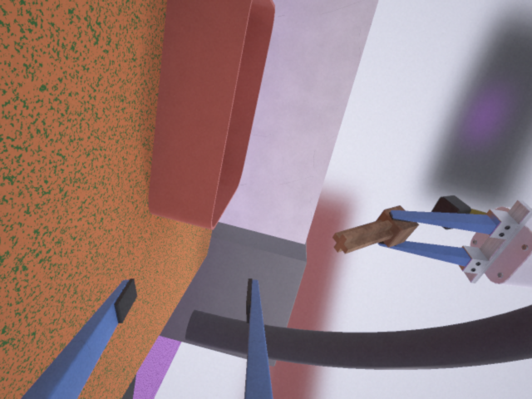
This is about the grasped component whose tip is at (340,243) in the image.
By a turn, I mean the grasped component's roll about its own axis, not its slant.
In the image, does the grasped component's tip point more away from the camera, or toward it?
Toward
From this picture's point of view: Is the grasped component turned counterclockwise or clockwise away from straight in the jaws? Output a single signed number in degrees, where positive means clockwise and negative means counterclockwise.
8.9
